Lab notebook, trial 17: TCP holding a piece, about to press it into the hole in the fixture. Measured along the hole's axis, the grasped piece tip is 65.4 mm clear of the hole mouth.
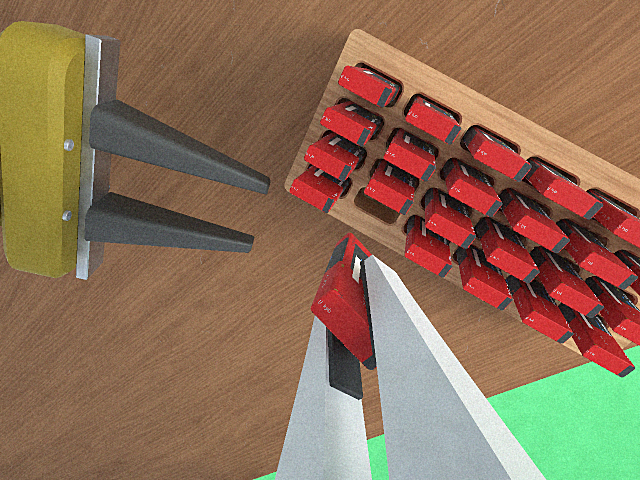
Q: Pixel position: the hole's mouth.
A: [377, 206]
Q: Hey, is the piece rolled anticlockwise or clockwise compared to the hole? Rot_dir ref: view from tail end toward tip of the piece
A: clockwise
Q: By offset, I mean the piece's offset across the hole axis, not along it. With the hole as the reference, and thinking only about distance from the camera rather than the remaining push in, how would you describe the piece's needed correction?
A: Further from the camera
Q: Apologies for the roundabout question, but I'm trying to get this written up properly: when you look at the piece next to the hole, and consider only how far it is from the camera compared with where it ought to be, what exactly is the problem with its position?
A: It's too close to the camera
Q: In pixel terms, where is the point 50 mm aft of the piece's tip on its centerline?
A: [353, 322]
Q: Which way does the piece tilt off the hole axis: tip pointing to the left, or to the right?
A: left
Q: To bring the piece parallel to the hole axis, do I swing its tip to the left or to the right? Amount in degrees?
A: right, 3°
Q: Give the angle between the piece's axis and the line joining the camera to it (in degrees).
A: 18°
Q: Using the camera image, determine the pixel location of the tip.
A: [361, 258]
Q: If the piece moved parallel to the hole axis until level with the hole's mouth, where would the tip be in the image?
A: [380, 203]
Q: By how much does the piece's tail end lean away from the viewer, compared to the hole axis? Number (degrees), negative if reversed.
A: -10
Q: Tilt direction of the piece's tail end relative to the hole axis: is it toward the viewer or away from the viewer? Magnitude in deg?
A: toward, 10°
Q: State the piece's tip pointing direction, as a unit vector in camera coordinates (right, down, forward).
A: [0.15, -0.25, 0.96]
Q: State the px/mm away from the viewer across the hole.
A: 1.8
